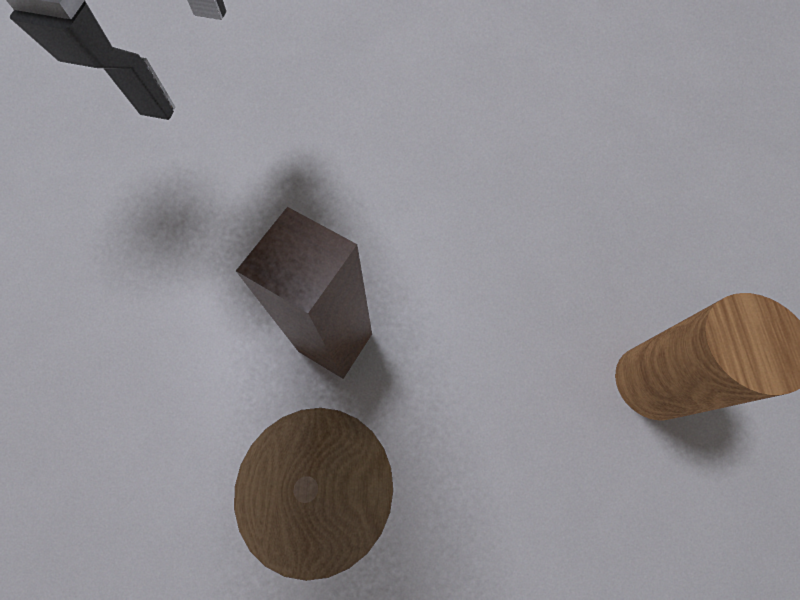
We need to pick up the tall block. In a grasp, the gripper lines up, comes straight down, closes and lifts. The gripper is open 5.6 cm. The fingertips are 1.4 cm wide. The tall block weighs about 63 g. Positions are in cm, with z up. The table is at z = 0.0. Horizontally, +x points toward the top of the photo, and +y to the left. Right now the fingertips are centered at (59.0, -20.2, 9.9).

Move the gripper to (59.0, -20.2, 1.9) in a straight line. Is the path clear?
Yes.
